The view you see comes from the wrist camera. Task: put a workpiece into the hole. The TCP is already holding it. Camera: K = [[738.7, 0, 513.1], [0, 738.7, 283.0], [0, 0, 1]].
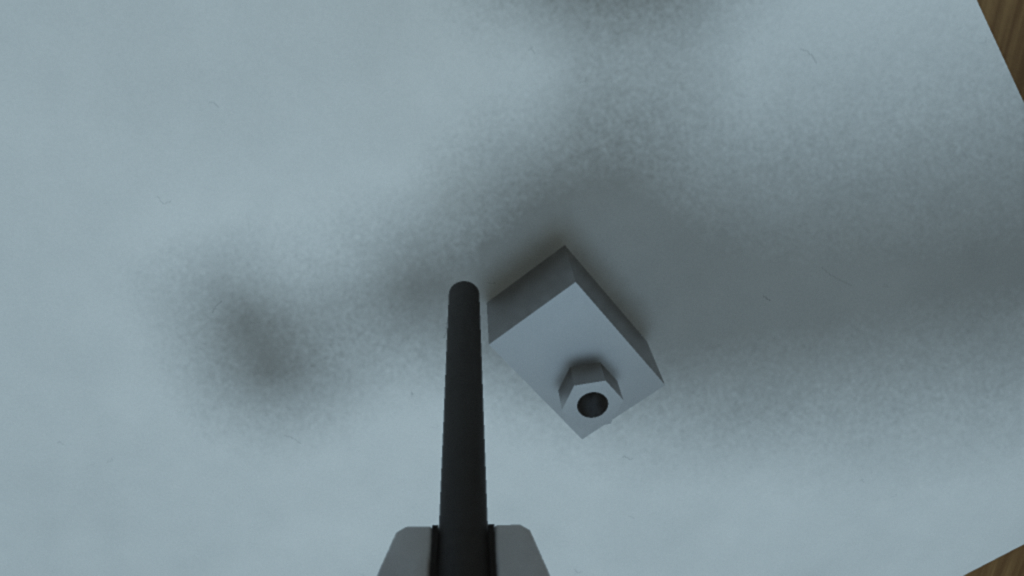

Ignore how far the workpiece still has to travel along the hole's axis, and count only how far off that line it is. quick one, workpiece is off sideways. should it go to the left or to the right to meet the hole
to the right
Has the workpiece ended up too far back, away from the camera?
No
